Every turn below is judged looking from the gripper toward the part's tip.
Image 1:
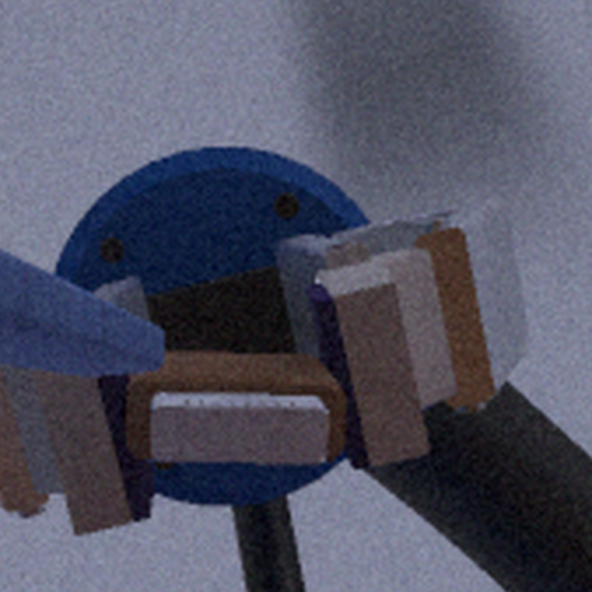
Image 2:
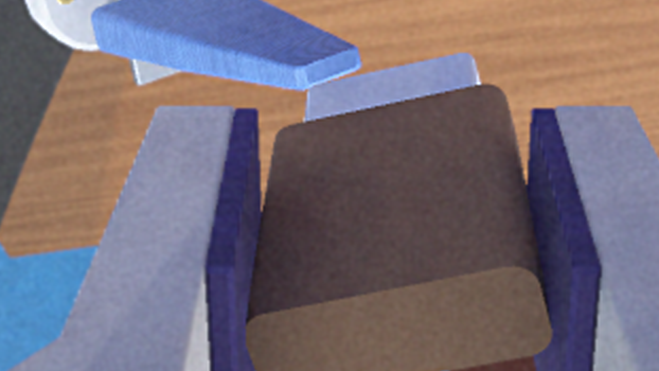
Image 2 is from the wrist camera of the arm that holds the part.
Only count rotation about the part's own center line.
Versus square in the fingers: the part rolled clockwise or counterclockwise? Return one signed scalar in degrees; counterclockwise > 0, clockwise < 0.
15

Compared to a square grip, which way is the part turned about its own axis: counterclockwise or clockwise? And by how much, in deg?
counterclockwise, 15°

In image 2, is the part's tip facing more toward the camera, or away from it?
away
